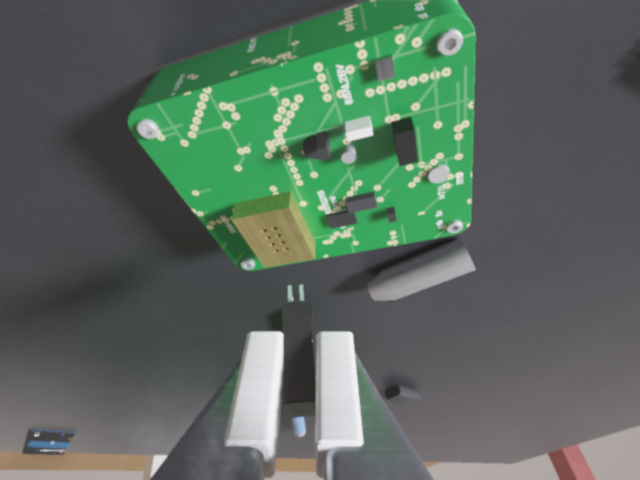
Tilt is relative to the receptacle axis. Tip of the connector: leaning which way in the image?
Left
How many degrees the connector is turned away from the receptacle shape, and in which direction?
16° clockwise
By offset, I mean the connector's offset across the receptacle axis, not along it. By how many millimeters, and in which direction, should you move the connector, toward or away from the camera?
7.5 mm toward the camera
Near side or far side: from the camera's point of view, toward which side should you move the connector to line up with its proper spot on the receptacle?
Near side
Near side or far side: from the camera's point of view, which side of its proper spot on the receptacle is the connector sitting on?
Far side
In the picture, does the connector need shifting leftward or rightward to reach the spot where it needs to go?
It needs shifting leftward.
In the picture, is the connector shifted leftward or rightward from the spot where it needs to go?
It's shifted rightward.
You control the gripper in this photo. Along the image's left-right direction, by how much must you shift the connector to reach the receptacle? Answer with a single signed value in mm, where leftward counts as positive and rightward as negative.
+7.9 mm
